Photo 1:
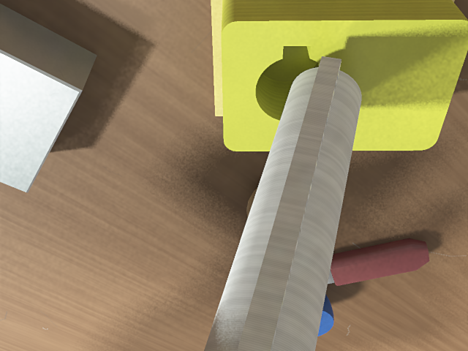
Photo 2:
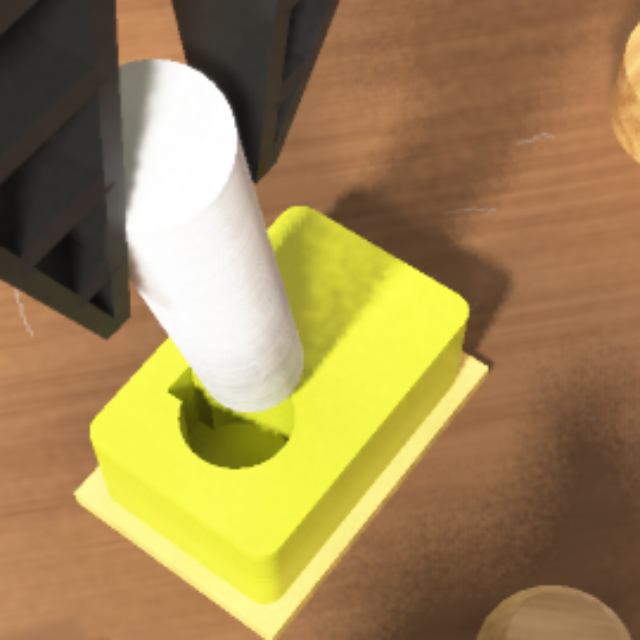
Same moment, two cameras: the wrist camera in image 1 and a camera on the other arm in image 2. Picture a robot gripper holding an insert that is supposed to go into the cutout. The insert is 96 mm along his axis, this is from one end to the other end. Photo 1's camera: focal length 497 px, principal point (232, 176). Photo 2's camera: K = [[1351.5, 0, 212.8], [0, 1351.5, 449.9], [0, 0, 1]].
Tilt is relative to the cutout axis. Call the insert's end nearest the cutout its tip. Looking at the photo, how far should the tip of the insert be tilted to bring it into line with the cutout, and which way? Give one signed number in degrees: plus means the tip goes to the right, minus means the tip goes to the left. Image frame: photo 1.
-18°
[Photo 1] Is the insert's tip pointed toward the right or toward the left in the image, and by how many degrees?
Toward the right, 18°
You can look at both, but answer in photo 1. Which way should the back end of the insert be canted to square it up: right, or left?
It should be canted right.
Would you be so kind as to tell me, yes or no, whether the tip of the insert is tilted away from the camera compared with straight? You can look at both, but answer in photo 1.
No
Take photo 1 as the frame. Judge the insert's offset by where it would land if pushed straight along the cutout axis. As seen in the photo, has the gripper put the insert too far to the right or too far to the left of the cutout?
It has put it too far to the right.
